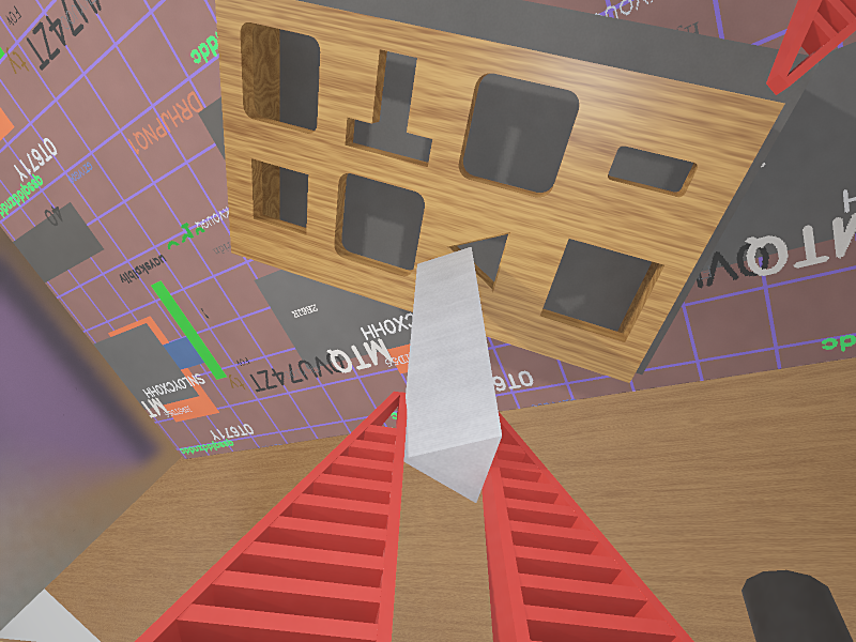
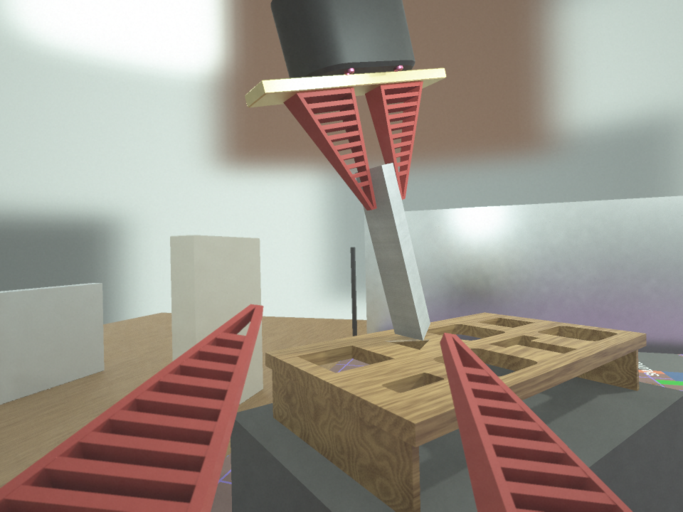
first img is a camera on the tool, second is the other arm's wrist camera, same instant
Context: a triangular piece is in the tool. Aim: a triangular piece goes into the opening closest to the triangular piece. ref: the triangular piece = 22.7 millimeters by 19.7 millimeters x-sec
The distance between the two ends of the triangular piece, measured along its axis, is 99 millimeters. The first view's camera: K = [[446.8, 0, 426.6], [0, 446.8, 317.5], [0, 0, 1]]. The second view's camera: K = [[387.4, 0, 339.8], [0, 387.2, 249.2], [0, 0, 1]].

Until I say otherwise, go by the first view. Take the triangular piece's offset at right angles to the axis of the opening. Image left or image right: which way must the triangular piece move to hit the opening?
Image right
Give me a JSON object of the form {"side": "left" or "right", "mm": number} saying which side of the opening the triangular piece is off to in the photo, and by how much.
{"side": "left", "mm": 12.8}
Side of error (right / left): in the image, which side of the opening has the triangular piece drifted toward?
Left
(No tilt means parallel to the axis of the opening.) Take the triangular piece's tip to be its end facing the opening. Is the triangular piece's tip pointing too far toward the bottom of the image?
No
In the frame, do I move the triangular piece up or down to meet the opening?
up
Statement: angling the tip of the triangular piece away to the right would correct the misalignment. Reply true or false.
true
